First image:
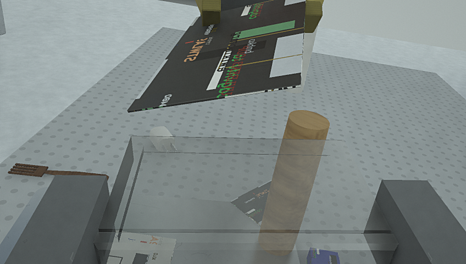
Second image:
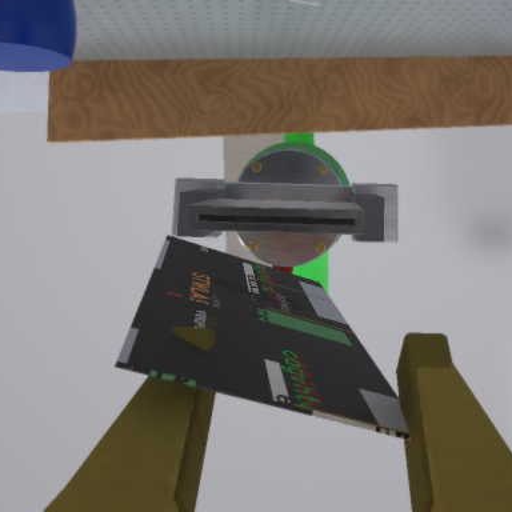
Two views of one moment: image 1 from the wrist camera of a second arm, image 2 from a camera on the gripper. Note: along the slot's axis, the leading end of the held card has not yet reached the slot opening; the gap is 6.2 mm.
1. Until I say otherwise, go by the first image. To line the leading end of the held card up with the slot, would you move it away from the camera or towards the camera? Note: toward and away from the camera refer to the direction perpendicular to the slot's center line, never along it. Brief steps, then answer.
Tip at (207, 99), slot at (238, 149)
Gap along the axis ≈ 6.2 mm
Pushed straight in, it lands at (207, 110)
Its miss has a component of 40.1 px towards the camera
Scale that way ≈ 2.95 px/mm
Offset = 40.1 / 2.95 = 13.6 mm
Answer: away
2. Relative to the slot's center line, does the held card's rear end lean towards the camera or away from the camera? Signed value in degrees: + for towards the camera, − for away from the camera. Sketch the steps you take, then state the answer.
Tip at (207, 99)
50 mm back along its center line: (236, 34)
If it were straight, that would be at (209, 42)
The difference has a component of 8.4 px towards the camera
At about 2.44 px/mm, that's 8.4 / 2.44 = 3.4 mm
Its rear end leans asin(3.4 / 50) = 4° that way, so its tip points away from the camera
Answer: 4
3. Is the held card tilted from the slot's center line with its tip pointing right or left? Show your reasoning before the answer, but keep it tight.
Tip at (207, 99)
50 mm back along its center line: (236, 34)
If it were straight, that would be at (209, 42)
The difference has a component of 27.0 px right
At about 2.49 px/mm, that's 27.0 / 2.49 = 10.8 mm
Its rear end leans asin(10.8 / 50) = 12° that way, so its tip points left
Answer: left
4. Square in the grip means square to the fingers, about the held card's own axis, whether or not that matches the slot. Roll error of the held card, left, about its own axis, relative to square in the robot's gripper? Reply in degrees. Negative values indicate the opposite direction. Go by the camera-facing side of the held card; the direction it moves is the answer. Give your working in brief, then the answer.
Across its tip, its midline runs from (131, 111) to (295, 86)
Square in the fingers, that would run from (123, 87) to (295, 112)
So it's rolled about 19° left
Answer: 19
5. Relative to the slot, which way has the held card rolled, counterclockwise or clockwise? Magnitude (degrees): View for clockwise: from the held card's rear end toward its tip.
clockwise, 18°
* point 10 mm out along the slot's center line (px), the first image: (236, 131)
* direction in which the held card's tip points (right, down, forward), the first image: [-0.18, 0.59, -0.79]
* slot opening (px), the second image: (276, 220)
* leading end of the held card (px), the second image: (245, 260)
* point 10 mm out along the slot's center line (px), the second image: (274, 223)
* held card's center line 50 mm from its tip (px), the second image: (260, 318)
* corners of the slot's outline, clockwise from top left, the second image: (199, 214), (354, 219), (354, 225), (198, 220)
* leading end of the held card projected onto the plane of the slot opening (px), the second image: (248, 257)
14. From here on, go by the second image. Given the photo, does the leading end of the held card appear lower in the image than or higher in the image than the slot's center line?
lower
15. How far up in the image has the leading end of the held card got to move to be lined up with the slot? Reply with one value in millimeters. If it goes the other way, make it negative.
12.7
